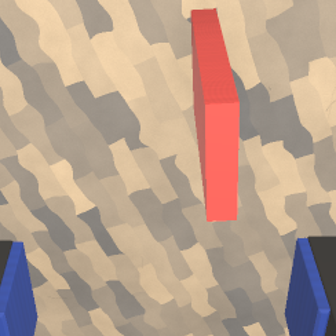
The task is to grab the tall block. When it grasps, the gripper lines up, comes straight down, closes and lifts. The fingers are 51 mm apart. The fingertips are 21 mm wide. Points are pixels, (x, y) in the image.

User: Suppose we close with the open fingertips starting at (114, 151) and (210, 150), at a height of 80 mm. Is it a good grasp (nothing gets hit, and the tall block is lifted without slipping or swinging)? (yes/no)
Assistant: no
